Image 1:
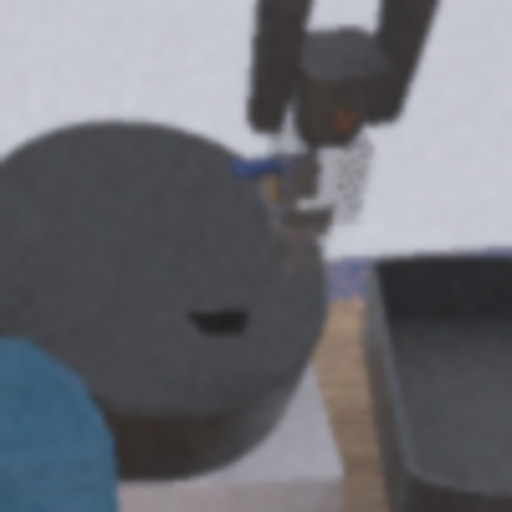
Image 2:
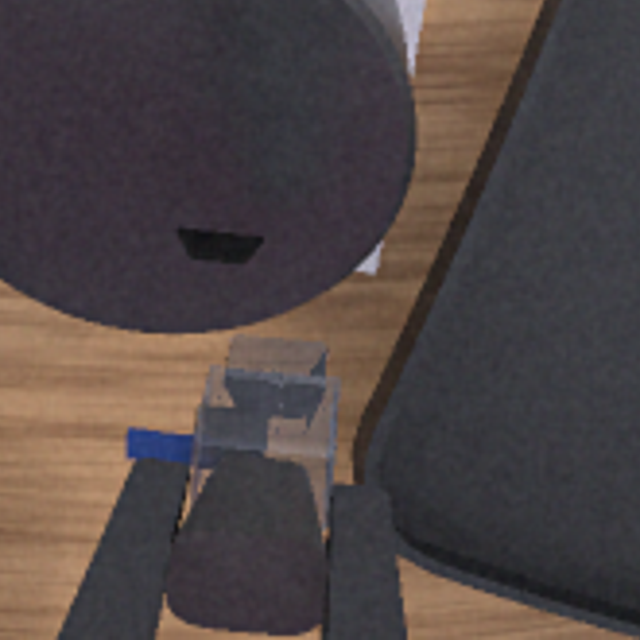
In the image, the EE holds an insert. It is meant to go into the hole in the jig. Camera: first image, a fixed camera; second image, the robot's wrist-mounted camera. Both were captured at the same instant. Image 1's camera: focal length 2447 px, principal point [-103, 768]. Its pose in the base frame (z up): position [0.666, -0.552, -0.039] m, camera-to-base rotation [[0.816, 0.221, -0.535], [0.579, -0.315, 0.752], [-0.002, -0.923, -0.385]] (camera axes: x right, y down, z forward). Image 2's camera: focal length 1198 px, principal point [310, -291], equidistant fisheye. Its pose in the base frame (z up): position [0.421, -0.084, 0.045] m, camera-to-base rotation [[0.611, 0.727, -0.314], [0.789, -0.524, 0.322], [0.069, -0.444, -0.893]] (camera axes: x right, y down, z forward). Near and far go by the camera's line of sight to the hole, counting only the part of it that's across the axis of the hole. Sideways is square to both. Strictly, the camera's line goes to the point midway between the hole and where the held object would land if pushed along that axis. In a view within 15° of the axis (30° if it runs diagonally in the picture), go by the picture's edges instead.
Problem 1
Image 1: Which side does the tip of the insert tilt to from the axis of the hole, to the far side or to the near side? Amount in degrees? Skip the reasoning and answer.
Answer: 8° to the near side
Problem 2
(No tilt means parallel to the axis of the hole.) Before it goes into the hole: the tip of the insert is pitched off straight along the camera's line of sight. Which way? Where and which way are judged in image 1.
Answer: Toward the lens
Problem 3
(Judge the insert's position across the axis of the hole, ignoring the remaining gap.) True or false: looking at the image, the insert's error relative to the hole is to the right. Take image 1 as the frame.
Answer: True
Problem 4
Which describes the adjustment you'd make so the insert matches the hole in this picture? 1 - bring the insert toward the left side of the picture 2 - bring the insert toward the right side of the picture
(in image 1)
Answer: 1
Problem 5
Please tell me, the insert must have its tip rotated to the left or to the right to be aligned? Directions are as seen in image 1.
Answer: To the left.
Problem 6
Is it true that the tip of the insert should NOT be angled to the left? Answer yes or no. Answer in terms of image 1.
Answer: no
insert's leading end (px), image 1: [296, 265]
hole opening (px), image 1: [221, 323]
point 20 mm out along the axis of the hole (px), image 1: [244, 263]
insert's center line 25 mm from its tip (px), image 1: [316, 167]
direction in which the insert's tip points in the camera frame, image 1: [-0.03, 0.63, 0.78]
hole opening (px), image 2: [219, 247]
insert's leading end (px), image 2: [278, 354]
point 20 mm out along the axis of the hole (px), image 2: [210, 329]
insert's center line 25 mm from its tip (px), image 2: [265, 451]
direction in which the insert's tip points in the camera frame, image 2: [0.04, -0.02, 1.00]
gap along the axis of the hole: 21.5 mm
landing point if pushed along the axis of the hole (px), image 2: [282, 265]
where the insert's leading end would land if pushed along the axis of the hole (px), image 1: [269, 330]
